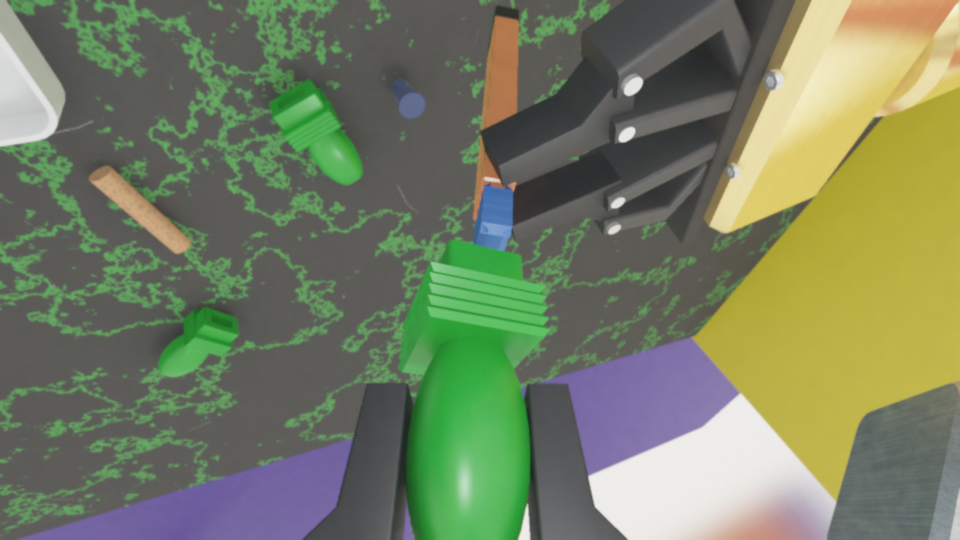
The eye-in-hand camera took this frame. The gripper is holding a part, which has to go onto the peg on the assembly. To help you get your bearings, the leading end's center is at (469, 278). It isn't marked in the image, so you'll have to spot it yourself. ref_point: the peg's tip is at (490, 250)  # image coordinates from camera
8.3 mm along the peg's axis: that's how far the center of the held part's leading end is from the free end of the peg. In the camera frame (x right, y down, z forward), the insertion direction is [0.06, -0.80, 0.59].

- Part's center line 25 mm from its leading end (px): (468, 368)
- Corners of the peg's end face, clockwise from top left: (481, 228), (511, 233), (498, 269), (472, 265)
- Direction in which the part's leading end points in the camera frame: [0.00, -0.79, 0.61]
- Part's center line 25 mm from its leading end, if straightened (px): (461, 369)
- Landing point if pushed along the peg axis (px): (471, 252)
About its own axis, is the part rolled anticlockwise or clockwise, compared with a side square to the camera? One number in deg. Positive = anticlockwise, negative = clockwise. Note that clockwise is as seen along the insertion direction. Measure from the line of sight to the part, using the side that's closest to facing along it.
-18.1
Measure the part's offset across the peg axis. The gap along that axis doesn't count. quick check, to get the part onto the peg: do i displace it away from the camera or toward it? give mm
toward the camera, 1.7 mm
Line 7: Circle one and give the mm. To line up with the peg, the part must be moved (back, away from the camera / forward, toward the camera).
Forward, toward the camera, 1.7 mm
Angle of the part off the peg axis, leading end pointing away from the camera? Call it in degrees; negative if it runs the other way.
1.3
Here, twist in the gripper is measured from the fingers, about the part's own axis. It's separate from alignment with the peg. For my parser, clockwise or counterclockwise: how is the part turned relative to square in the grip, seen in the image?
clockwise
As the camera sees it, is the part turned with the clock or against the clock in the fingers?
with
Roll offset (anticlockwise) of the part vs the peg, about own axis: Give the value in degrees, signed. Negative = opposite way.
-10.2
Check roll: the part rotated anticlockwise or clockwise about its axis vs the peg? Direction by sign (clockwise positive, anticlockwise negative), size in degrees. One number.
10.2
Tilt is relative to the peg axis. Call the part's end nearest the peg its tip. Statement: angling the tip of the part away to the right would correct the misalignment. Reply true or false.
true
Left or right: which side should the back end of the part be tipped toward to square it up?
Left
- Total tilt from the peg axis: 3.7 deg
